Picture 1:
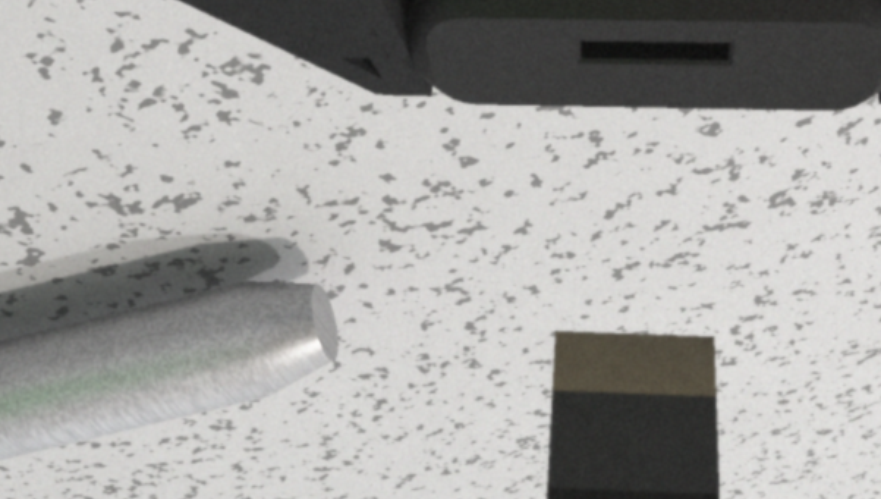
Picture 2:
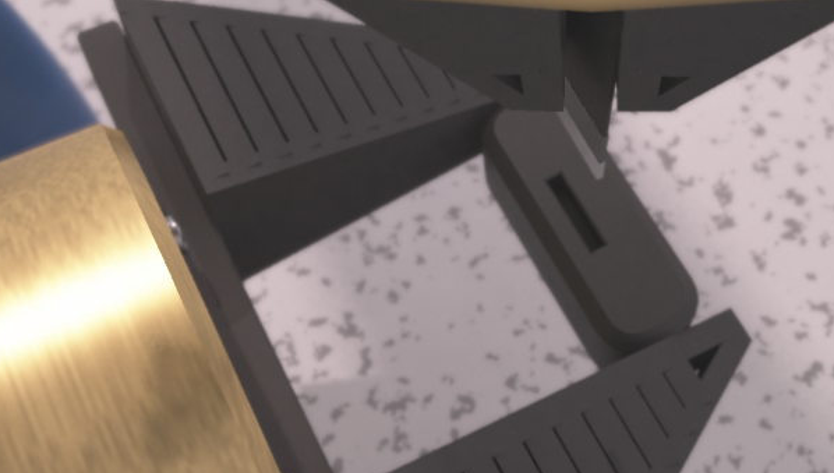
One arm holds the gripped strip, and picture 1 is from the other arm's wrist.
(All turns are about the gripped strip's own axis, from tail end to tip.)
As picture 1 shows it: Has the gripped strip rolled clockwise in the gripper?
no
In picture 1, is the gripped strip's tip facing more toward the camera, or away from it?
away
